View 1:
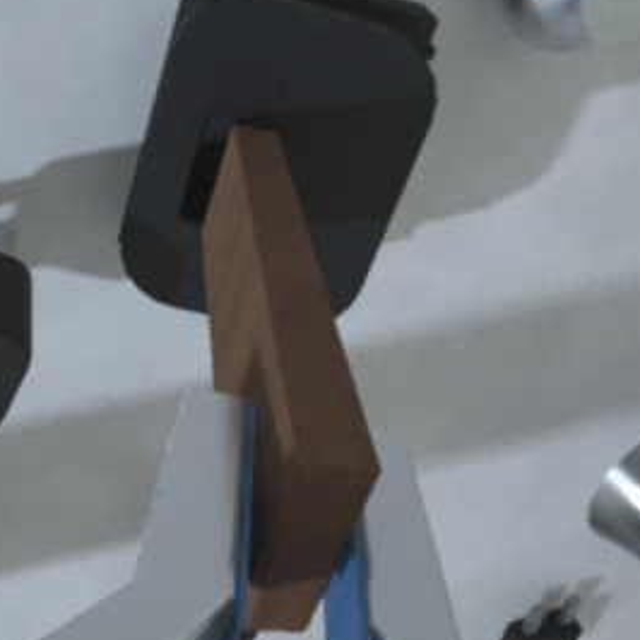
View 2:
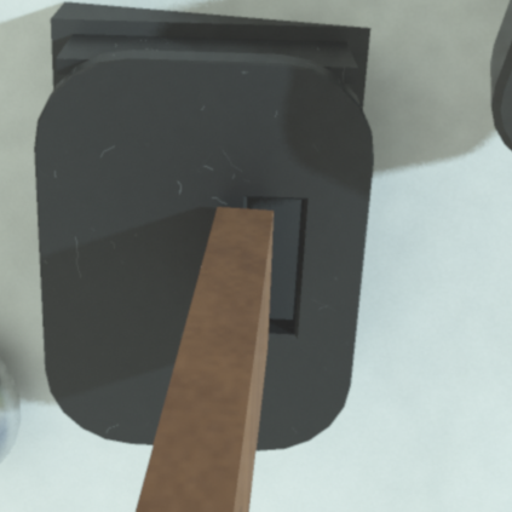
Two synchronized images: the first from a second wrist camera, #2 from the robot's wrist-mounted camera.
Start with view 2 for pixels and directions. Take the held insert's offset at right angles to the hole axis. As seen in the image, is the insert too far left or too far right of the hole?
Too far left
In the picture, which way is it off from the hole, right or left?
left
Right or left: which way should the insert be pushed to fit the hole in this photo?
It should be pushed to the right.
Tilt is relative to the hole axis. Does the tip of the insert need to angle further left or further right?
Further left
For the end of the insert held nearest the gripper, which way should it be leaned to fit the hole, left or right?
right
